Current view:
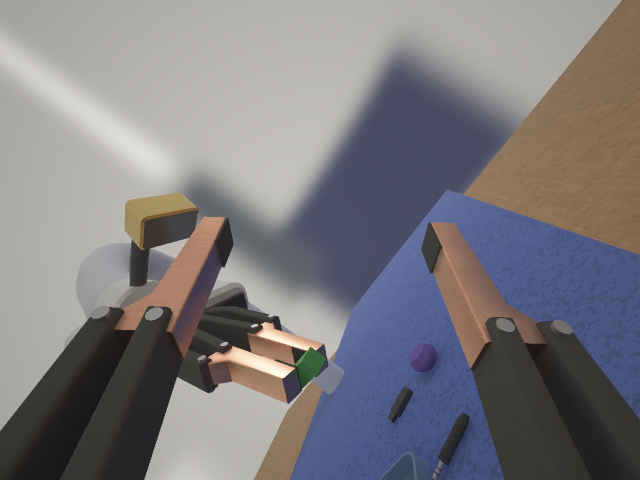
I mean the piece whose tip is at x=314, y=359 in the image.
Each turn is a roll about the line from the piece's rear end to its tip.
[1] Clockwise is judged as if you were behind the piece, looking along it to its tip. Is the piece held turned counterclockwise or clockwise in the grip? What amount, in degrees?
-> 16° clockwise
